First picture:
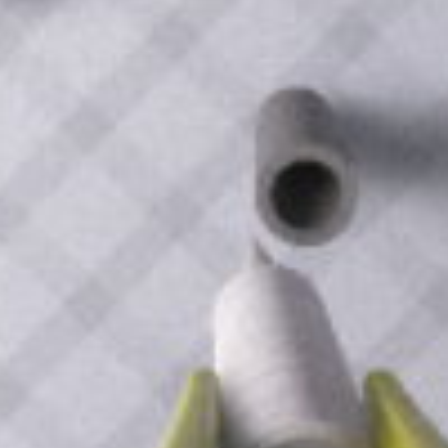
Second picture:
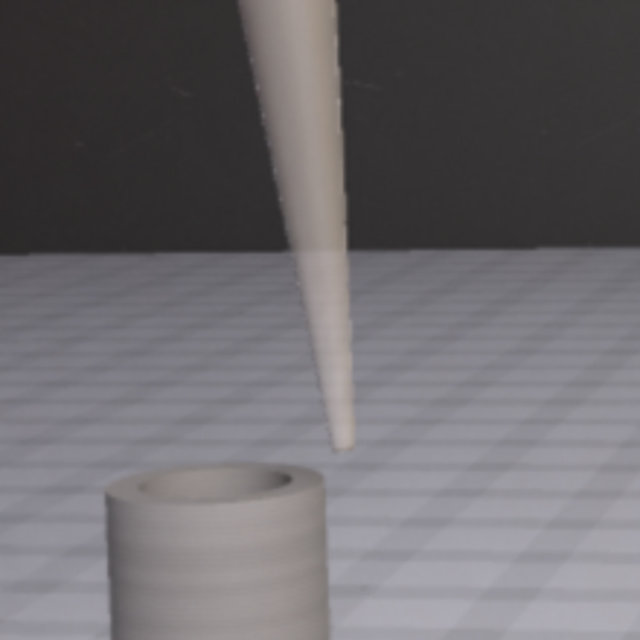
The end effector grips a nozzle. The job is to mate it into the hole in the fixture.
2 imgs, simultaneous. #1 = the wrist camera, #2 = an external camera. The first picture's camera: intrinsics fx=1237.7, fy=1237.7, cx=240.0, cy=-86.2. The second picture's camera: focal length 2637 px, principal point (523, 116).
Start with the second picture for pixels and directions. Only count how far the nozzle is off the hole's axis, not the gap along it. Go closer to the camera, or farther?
Farther.

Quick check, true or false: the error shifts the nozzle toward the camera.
True

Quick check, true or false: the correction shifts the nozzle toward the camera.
False

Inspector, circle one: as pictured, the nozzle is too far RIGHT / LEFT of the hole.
Right

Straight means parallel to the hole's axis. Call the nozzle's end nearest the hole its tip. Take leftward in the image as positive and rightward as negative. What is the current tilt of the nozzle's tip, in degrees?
-5°
